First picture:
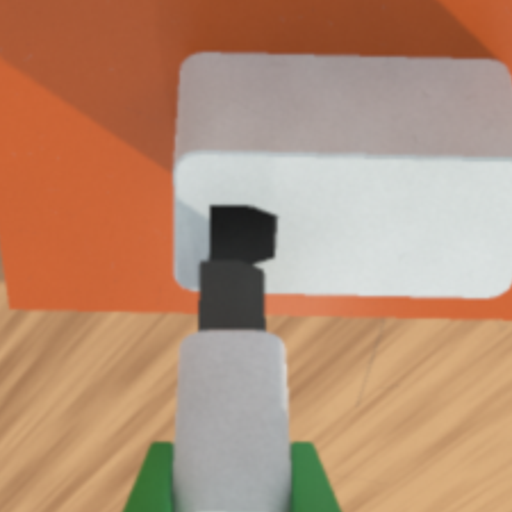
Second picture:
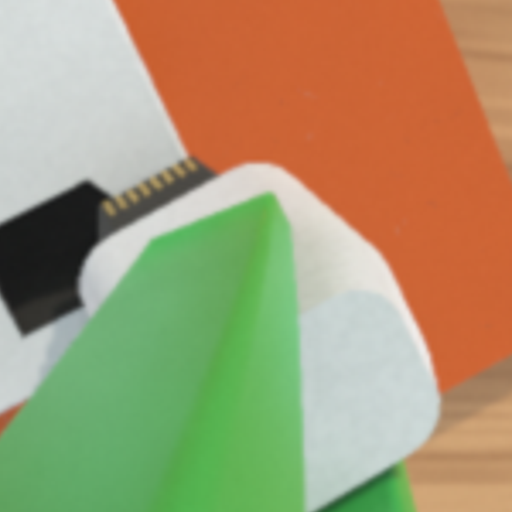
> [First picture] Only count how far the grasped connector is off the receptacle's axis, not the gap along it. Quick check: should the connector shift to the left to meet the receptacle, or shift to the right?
It should shift to the right.
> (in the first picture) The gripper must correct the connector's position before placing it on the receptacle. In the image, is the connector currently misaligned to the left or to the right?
To the left
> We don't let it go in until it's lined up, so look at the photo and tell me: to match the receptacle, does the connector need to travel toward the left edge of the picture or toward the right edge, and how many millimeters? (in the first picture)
Toward the right edge, 2 mm
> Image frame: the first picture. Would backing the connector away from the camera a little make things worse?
Yes
